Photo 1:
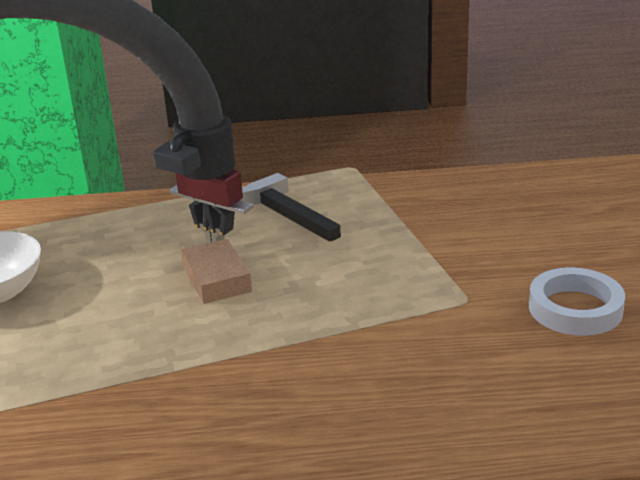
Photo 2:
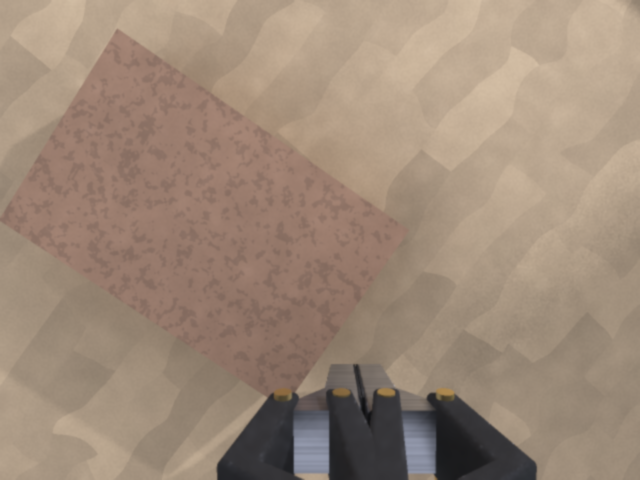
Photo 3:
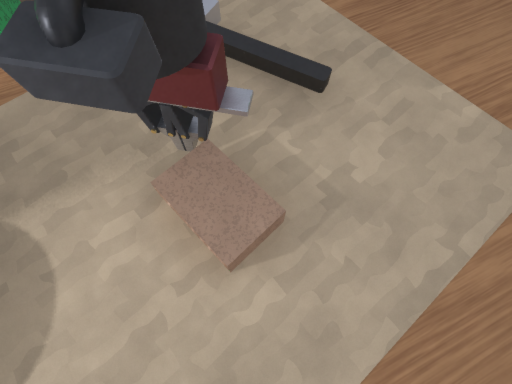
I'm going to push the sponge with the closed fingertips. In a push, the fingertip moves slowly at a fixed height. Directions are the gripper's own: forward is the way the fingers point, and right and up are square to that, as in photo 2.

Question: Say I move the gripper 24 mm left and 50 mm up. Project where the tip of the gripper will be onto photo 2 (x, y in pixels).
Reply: [280, 233]

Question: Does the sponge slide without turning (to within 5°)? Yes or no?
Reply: No

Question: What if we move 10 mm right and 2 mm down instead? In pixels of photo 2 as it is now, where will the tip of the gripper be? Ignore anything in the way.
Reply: [387, 395]

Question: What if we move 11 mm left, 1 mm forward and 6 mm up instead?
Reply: [320, 368]
